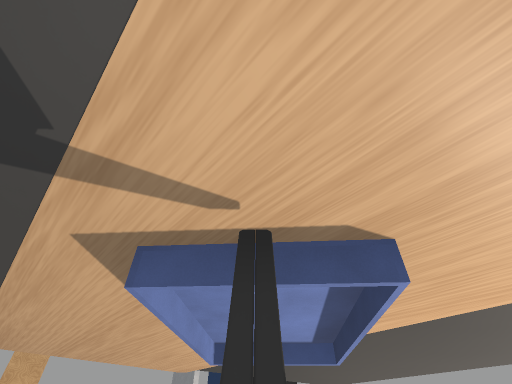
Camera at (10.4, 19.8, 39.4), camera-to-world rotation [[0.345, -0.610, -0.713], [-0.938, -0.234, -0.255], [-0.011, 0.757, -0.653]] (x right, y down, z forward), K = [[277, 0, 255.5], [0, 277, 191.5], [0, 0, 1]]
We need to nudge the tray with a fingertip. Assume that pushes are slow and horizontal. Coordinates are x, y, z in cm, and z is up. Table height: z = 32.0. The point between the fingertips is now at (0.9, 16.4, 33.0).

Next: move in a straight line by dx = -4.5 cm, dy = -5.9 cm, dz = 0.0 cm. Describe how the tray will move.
It slides, and turns clockwise by about 15° (seen from above).

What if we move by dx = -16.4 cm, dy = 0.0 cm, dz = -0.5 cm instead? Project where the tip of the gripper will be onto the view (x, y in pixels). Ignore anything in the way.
(189, 324)

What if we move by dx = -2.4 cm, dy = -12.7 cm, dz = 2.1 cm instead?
(454, 330)

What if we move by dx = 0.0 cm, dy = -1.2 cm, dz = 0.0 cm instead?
(281, 237)

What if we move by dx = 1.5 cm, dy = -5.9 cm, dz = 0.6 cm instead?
(397, 252)
